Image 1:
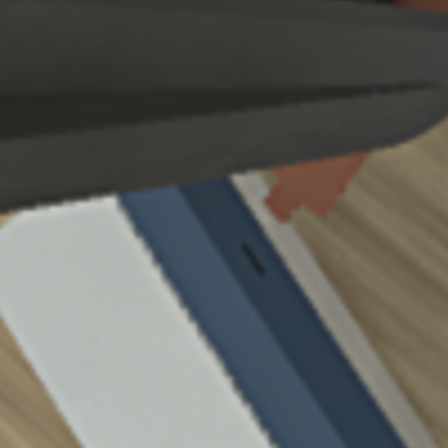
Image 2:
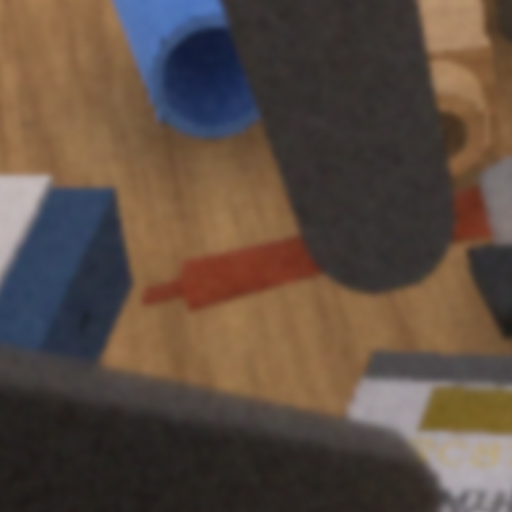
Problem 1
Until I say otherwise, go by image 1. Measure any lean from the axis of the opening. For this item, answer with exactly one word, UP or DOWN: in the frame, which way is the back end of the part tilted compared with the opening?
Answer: UP
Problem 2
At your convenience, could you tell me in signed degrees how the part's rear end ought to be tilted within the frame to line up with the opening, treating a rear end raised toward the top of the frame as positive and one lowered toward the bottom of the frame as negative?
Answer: -13°
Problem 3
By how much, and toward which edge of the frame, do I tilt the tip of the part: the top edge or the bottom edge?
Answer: 13° toward the top edge
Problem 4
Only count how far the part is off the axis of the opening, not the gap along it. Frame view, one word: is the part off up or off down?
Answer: up
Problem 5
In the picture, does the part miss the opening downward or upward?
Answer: It misses upward in the picture.
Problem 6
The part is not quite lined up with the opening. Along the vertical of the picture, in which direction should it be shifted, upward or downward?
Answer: Downward
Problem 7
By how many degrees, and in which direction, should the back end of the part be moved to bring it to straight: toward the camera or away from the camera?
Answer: 8°, away from the camera
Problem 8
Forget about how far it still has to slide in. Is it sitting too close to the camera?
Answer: Yes
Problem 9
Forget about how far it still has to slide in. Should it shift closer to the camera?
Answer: No
